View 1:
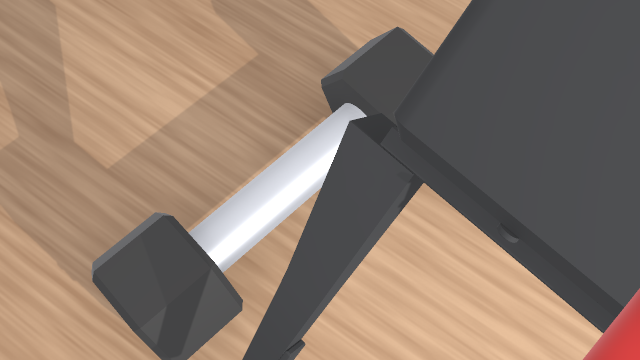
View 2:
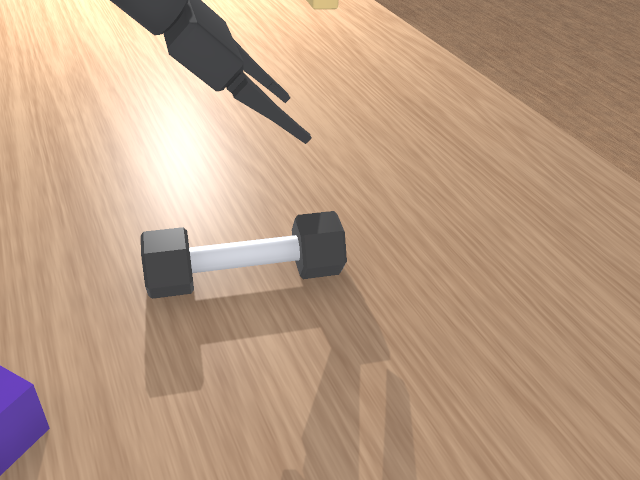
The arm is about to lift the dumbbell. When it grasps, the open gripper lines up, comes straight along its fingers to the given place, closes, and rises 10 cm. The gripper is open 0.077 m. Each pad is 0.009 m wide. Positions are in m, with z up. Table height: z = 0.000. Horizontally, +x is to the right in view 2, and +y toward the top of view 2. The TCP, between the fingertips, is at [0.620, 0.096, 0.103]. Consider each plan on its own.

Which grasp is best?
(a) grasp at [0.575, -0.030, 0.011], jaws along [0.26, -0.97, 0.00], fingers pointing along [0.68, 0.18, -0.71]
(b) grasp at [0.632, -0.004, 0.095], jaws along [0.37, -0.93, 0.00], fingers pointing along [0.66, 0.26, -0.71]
(a)
